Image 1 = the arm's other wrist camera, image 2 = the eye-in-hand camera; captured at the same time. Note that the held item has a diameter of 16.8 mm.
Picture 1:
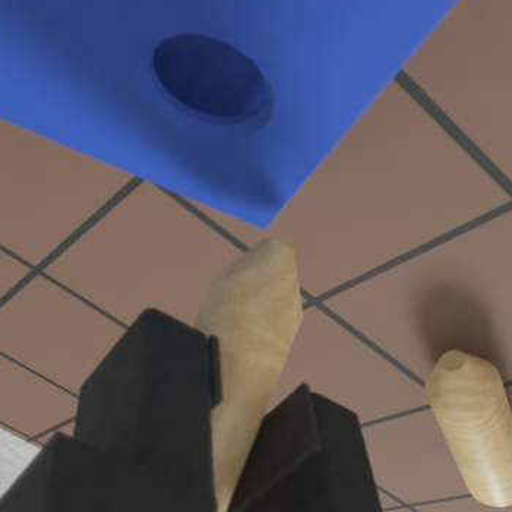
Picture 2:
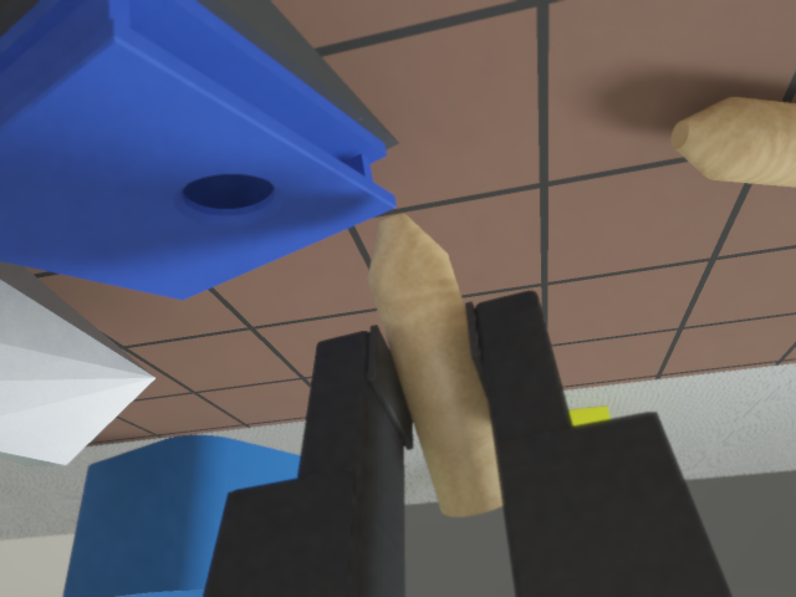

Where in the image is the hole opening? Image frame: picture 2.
(230, 202)
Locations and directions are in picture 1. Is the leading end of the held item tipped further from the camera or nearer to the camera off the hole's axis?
nearer
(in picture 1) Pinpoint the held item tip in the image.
(278, 245)
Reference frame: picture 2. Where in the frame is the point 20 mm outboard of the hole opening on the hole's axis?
(240, 301)
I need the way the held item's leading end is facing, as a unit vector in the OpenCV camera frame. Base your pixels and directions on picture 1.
[0.38, -0.93, 0.03]
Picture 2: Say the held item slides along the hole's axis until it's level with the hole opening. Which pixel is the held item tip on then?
(387, 195)
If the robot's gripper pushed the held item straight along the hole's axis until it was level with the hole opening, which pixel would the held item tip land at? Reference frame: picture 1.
(286, 219)
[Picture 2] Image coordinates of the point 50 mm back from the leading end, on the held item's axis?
(467, 456)
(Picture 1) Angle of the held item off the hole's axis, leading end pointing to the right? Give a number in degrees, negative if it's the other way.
+3.5
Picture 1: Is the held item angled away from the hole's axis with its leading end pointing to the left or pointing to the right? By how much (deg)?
right, 3.5 deg
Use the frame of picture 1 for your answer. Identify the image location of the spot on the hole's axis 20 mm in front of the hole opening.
(159, 209)
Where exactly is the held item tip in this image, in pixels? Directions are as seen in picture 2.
(392, 218)
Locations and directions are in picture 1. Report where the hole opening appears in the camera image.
(203, 90)
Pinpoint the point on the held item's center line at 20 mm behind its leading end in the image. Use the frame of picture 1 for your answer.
(234, 353)
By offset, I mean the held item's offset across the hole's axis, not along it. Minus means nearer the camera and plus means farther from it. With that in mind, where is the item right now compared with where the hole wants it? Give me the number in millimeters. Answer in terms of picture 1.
+25.0 mm
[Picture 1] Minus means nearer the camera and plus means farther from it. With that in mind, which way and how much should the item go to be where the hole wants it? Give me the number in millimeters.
-25.0 mm
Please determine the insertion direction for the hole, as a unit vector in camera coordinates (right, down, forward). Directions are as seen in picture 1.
[0.31, -0.90, 0.32]
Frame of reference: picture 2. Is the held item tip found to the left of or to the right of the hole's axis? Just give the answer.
right
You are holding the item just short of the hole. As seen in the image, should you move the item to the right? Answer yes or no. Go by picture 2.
No
